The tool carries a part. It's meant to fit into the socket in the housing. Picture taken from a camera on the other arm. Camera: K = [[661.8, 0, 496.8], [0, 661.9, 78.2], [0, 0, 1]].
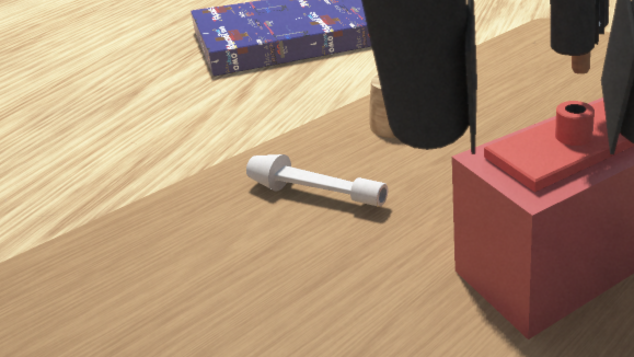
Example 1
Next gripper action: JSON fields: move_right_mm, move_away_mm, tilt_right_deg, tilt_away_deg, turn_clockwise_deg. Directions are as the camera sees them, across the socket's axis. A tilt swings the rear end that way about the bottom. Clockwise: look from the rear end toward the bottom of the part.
{"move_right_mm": -1.1, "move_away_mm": -9.0, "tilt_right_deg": 2, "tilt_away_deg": -8, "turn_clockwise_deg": 0}
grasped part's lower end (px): (580, 71)
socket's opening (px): (575, 108)
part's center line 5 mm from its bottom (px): (580, 58)
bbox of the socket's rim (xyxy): [564, 103, 586, 113]
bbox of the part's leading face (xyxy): [573, 69, 587, 73]
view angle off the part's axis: 74 degrees
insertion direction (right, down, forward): [0.00, 0.91, 0.42]
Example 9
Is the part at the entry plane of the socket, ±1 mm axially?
no
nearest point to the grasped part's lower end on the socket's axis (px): (577, 82)
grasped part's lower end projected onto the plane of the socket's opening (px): (579, 97)
